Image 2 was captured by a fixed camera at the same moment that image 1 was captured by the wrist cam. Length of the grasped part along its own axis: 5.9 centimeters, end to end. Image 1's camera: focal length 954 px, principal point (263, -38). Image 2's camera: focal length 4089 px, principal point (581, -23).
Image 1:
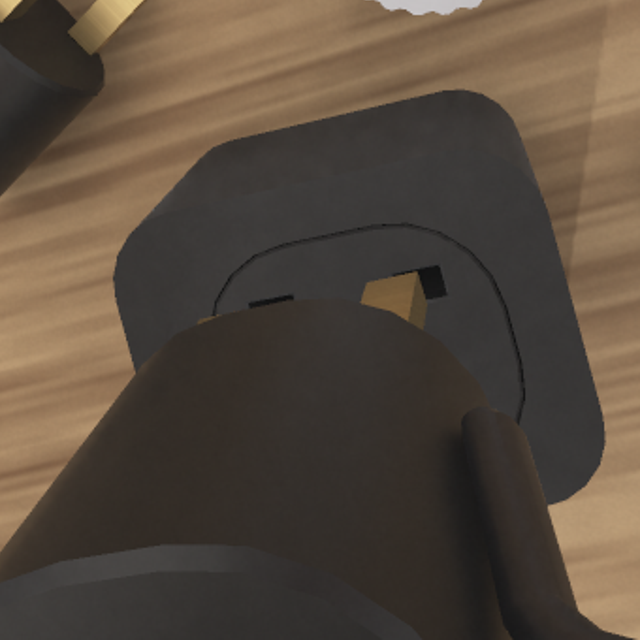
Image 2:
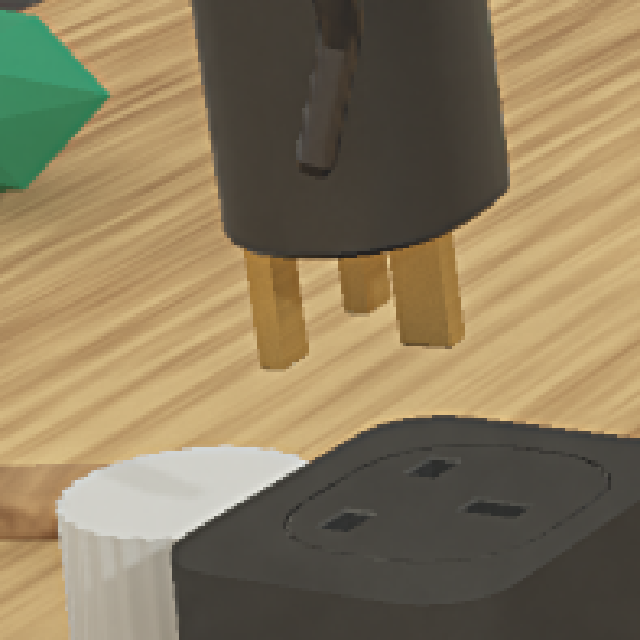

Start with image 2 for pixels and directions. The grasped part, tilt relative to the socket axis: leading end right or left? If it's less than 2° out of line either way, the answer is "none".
Right
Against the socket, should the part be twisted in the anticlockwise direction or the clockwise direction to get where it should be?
clockwise
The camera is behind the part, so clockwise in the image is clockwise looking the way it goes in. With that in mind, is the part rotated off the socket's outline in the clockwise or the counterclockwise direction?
It's rotated off in the counterclockwise direction.
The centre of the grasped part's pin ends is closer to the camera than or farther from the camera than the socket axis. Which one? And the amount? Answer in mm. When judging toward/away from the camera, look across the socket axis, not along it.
Farther, 5 mm
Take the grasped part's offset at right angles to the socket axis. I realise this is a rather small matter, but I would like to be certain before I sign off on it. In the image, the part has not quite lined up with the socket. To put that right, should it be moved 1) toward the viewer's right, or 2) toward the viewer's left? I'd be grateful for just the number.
1
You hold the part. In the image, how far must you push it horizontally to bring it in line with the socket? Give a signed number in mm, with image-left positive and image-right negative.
-7 mm
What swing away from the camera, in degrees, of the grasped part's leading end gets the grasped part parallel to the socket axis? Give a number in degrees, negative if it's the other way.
-1
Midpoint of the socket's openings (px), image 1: (362, 363)
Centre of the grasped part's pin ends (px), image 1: (333, 384)
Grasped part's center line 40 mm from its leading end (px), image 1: (258, 619)
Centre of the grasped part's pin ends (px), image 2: (386, 339)
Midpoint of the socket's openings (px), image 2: (448, 500)
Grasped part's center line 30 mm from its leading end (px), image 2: (358, 129)
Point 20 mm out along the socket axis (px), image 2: (436, 361)
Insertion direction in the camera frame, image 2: [0.07, 0.97, 0.22]
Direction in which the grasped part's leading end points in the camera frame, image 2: [0.11, 0.96, 0.25]
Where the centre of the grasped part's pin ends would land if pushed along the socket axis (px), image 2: (399, 493)
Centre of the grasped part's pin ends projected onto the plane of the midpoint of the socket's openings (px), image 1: (349, 309)
